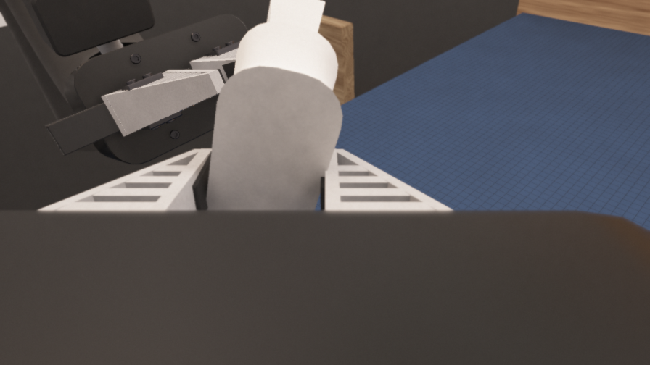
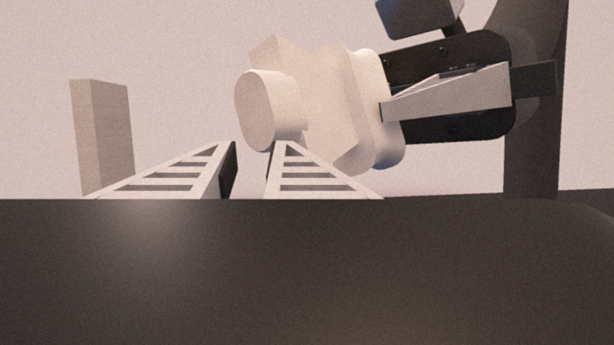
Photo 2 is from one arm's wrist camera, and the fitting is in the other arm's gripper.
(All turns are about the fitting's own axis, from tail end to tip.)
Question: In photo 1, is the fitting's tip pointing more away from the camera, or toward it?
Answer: away
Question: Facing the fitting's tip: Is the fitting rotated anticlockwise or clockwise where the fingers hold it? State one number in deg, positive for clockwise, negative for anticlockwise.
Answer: -14
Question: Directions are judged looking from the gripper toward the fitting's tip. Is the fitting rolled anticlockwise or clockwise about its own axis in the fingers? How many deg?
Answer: 14 degrees clockwise
